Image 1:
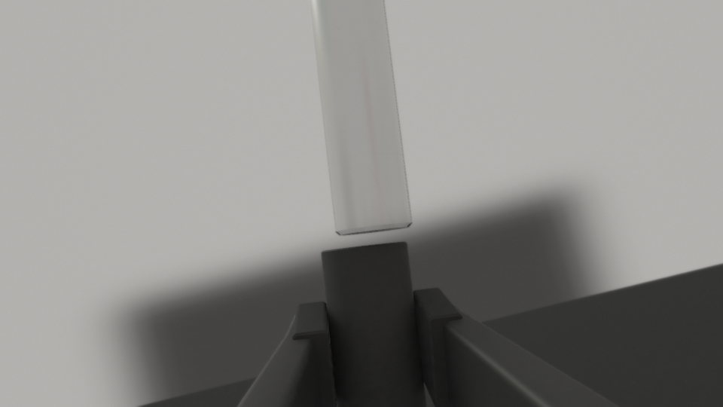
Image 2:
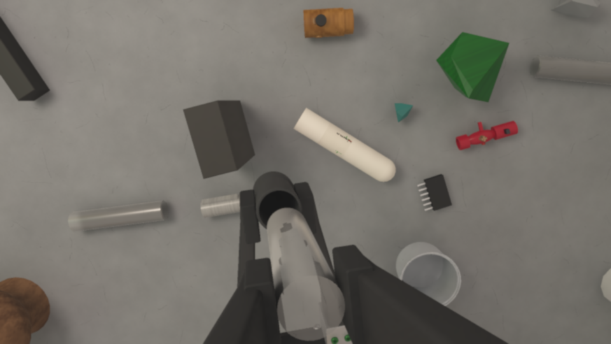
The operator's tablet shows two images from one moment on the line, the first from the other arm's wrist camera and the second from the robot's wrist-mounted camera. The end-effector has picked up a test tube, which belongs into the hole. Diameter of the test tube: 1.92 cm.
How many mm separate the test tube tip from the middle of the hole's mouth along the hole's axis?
3.2 mm
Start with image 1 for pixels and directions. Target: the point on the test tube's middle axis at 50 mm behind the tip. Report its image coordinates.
[350, 35]
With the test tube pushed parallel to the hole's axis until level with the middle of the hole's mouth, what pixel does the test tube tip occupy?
[375, 244]
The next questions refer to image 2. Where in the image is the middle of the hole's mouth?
[279, 210]
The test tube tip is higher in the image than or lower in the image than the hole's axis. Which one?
Lower
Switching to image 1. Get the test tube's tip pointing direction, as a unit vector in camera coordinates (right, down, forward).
[0.12, 0.99, -0.09]
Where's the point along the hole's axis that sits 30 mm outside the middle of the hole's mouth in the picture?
[351, 133]
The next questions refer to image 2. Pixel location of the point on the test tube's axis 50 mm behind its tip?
[296, 260]
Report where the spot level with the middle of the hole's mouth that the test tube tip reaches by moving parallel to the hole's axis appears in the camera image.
[286, 225]
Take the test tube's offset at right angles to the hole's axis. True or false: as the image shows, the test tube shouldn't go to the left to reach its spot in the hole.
False
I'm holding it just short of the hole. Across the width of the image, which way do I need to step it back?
To the left.
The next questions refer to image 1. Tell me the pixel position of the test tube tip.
[374, 231]
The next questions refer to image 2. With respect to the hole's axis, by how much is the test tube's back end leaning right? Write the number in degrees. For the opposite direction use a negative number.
0
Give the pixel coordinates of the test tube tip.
[286, 226]
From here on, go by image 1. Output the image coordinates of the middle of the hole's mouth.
[363, 246]
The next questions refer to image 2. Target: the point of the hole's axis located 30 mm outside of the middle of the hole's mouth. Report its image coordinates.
[283, 225]
